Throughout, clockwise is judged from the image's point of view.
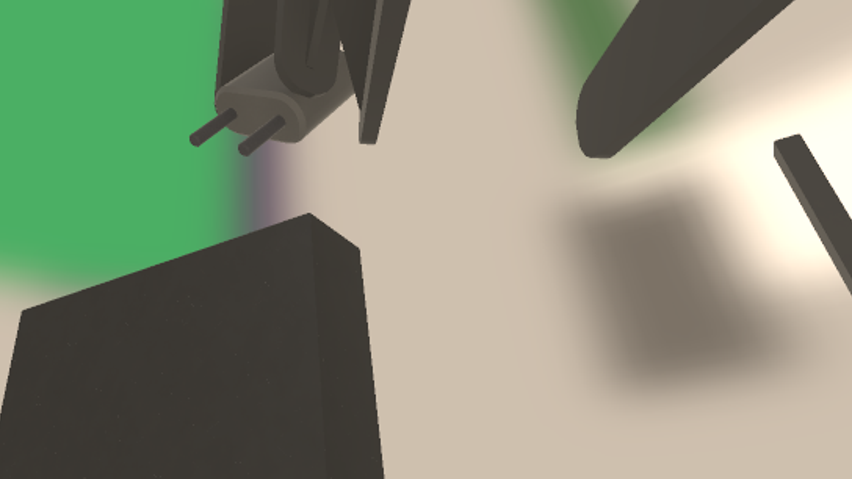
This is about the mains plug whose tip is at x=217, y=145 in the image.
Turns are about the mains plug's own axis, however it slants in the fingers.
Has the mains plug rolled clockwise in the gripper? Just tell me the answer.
yes
